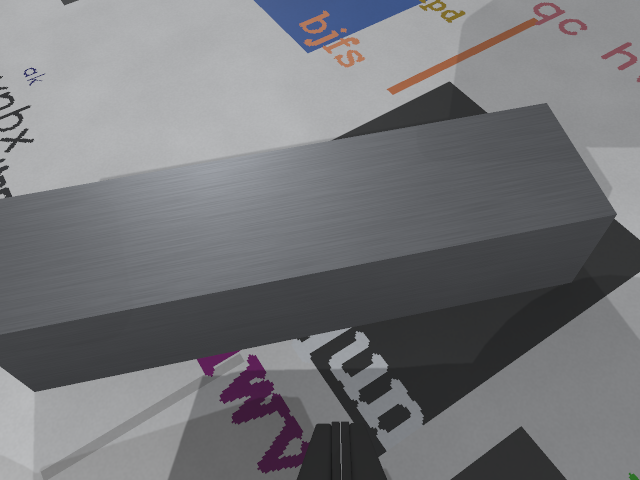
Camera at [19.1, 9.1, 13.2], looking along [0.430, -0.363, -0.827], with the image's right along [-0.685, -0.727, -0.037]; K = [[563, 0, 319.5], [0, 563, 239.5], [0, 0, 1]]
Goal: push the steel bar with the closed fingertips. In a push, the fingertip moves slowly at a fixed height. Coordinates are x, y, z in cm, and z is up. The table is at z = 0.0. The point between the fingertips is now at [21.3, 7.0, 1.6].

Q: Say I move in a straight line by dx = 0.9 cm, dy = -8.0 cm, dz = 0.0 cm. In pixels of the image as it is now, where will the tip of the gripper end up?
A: [537, 196]

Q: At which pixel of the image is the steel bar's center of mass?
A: [297, 243]

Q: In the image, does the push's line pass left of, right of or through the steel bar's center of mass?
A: Right of it

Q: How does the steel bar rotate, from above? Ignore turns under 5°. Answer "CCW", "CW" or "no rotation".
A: CCW
